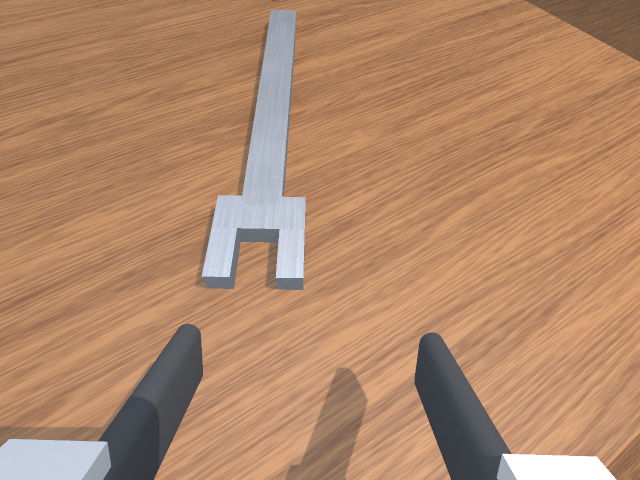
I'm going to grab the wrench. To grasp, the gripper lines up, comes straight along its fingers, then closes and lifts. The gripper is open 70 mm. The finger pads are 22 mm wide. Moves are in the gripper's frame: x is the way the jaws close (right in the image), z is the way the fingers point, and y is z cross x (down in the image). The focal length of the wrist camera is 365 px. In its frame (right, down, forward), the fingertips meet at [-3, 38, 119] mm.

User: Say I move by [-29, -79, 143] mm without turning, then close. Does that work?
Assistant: Yes
